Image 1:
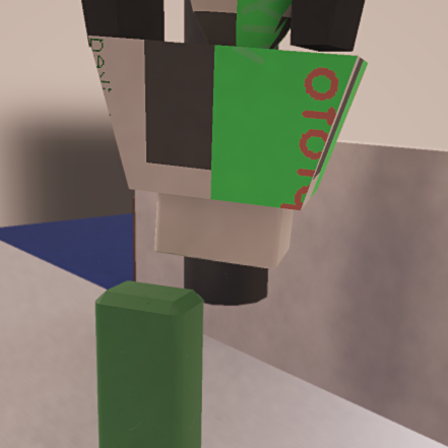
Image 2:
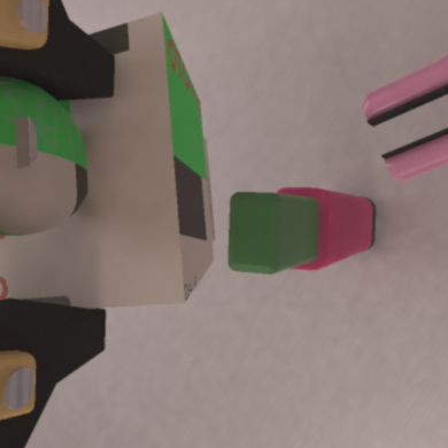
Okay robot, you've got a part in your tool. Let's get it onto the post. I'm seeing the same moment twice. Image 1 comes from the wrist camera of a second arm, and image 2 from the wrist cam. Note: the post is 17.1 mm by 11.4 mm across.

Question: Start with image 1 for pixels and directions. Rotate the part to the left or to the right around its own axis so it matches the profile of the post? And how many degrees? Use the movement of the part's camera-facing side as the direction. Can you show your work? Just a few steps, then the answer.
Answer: Across its leading end, its midline runs from x=167, y=242 to x=283, y=258
Matched to the post, that would run from x=170, y=240 to x=280, y=260
So it's rolled about 9° to the right
=> Left, 9 degrees
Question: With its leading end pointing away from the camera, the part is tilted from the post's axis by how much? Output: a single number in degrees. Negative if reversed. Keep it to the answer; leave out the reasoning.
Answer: 2
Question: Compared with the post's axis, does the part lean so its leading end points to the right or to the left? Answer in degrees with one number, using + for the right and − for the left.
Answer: -4
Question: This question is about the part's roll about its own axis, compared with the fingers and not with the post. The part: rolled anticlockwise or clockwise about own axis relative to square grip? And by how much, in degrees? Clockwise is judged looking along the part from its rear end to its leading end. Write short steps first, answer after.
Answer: Across its leading end, its midline runs from x=167, y=242 to x=283, y=258
Square in the fingers, that would run from x=170, y=240 to x=280, y=260
So it's rolled about 9° anticlockwise
=> Anticlockwise, 9 degrees
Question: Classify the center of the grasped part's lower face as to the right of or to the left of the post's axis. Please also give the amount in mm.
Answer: Right, 13.4 mm
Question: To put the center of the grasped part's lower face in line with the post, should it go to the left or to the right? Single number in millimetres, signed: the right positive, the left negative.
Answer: -13.4
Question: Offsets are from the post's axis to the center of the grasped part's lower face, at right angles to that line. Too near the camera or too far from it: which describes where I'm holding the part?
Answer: Too far from it.
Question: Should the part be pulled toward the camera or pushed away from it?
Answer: pulled
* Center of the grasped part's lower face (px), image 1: x=223, y=250
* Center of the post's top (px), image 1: x=149, y=290
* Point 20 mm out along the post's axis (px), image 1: x=149, y=175
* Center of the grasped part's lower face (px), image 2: x=174, y=194
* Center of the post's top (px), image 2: x=251, y=232
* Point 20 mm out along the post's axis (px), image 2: x=214, y=236
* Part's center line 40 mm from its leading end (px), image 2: x=55, y=167
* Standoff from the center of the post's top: 4.8 mm
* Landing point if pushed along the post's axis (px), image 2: x=184, y=195
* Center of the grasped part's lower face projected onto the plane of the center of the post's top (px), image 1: x=223, y=275
